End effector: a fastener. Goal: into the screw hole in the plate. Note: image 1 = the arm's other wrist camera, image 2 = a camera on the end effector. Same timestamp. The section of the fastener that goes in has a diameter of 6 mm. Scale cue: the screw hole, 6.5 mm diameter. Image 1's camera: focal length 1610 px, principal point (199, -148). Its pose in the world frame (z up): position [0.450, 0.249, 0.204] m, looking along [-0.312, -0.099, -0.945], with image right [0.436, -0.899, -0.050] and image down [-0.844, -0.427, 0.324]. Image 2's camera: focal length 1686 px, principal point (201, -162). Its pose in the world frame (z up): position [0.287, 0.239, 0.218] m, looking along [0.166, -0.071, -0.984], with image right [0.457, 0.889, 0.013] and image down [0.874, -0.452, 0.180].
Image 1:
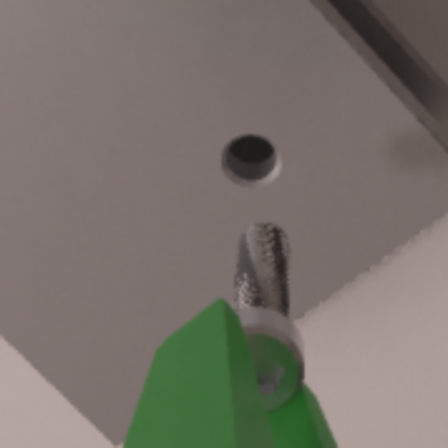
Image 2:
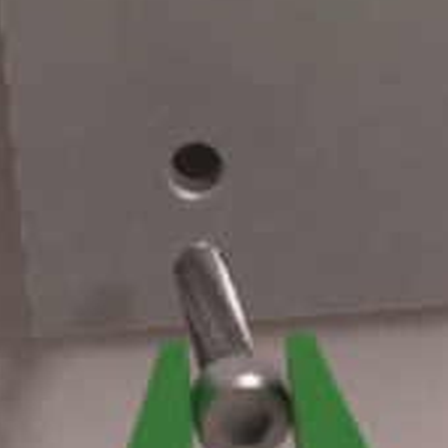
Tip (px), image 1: (264, 245)
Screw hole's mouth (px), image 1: (251, 161)
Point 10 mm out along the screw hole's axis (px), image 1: (249, 202)
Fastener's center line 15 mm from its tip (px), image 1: (260, 305)
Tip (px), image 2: (199, 266)
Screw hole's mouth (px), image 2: (196, 169)
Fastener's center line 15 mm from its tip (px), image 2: (221, 340)
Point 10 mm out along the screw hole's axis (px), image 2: (197, 201)
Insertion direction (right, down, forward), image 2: [-0.01, -0.18, 0.98]
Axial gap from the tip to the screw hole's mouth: 22 mm
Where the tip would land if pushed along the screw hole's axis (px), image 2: (197, 189)
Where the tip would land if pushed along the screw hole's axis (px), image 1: (266, 149)

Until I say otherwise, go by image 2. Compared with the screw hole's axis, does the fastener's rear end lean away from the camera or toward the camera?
Away

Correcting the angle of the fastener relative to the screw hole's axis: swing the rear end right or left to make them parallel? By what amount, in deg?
7.4° left

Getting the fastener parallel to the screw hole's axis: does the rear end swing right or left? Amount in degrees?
7.4° left

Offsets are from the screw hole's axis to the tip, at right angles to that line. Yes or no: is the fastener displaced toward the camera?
No

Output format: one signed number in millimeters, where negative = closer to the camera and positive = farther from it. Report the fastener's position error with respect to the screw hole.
3
